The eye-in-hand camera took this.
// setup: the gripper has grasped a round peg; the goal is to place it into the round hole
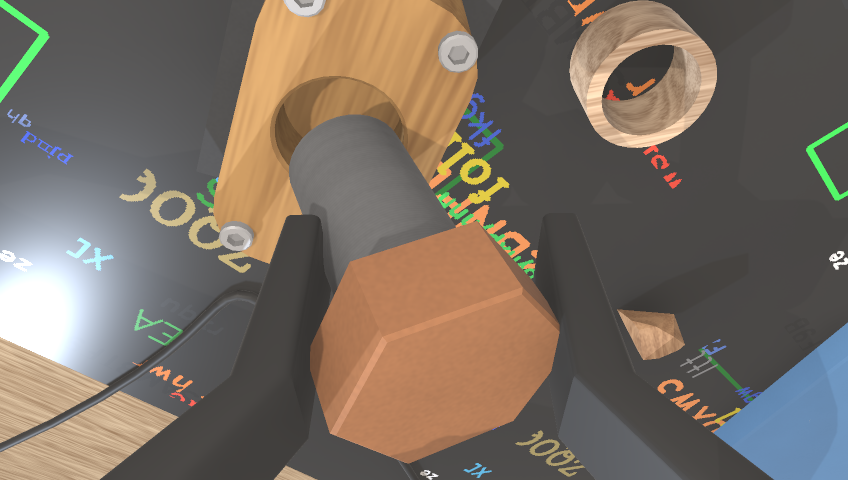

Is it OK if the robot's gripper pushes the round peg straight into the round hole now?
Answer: No. Swing the round peg's rear end 19 deg left, pivoting on its tip. Move the round peg 1.6 mm left and 2.3 mm towards the camera. Then push it straight in.
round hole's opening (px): (339, 139)
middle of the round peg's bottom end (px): (347, 166)
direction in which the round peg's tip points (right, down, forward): [-0.37, -0.63, 0.68]
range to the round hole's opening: 10.8 cm
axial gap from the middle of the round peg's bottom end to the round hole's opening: 4.4 mm
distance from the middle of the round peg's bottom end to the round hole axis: 2.8 mm
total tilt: 19 deg
